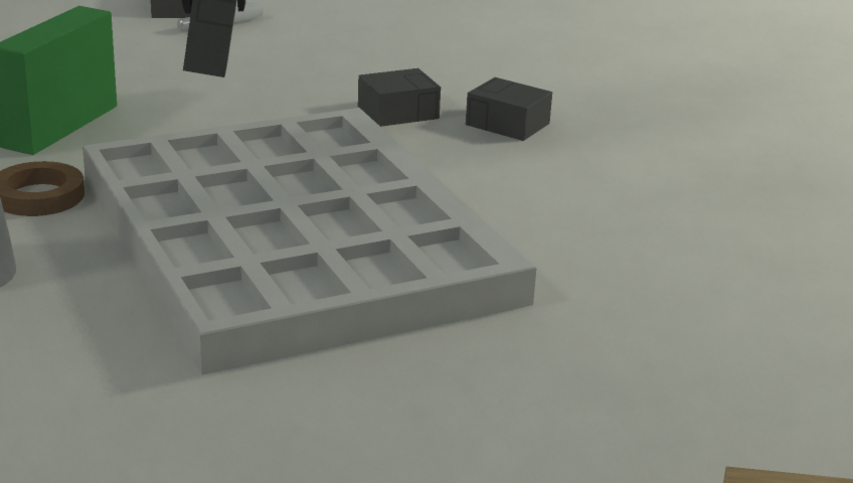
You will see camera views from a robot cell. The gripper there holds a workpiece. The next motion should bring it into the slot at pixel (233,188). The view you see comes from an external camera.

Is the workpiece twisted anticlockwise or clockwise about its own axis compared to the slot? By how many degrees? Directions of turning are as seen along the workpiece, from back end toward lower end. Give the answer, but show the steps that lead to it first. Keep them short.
Across its lower end, its midline runs from (184, 64) to (226, 71)
Matched to the slot, that would run from (185, 66) to (225, 69)
So it's rolled about 21° clockwise
=> Clockwise, 21°
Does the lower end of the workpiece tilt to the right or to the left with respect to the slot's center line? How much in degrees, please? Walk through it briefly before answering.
Lower end at (205, 67)
20 mm back along its center line: (212, 17)
If it were straight, that would be at (203, 18)
The difference has a component of 8.9 px to the right
At about 2.63 px/mm, that's 8.9 / 2.63 = 3.4 mm
Its back end leans asin(3.4 / 20) = 10° that way, so its lower end points to the left
=> Left, 10°
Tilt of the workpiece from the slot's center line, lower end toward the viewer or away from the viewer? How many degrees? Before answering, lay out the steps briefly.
If it were straight, the workpiece would be seen about 69° from end-on
It's seen about 78° from end-on
Its back end leans 78 - 69 = 9° away from the viewer, so its lower end points toward the viewer
=> Toward, 9°
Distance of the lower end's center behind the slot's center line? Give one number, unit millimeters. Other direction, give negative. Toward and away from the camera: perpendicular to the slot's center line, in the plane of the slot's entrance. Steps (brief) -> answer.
Lower end at (205, 67), slot at (233, 188)
Gap along the axis ≈ 38.9 mm
Pushed straight in, it lands at (208, 159)
Its miss has a component of 29.8 px away from the viewer
Scale that way ≈ 1.07 px/mm
Offset = 29.8 / 1.07 = 27.9 mm
=> 27.9
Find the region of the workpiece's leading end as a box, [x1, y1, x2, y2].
[182, 58, 227, 77]
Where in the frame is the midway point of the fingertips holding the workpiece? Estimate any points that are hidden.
(215, 10)
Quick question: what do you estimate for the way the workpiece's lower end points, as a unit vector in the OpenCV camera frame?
[-0.19, 0.94, 0.29]
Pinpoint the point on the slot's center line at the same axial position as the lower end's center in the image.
(231, 94)
